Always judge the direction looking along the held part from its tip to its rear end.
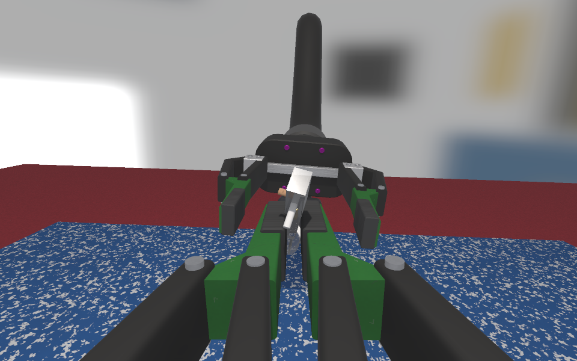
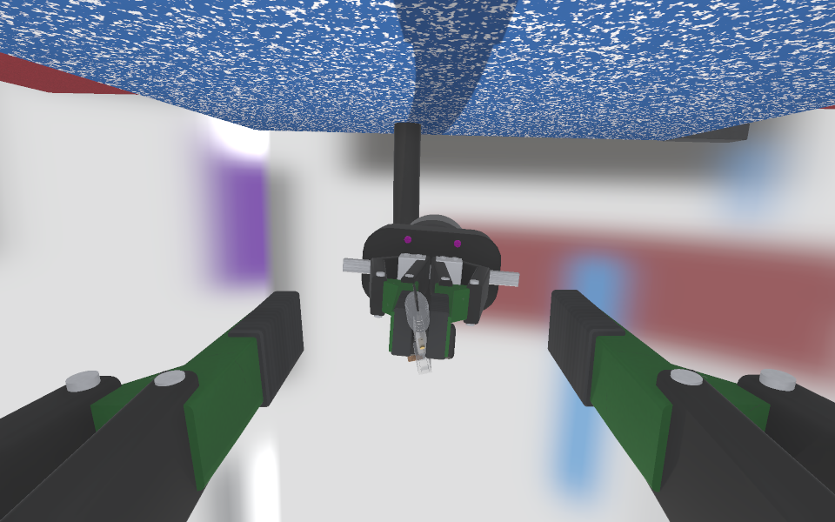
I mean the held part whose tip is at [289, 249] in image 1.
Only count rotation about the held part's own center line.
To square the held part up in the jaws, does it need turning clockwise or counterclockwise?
clockwise

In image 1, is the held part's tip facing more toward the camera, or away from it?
away

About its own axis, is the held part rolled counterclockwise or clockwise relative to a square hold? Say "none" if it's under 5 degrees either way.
counterclockwise
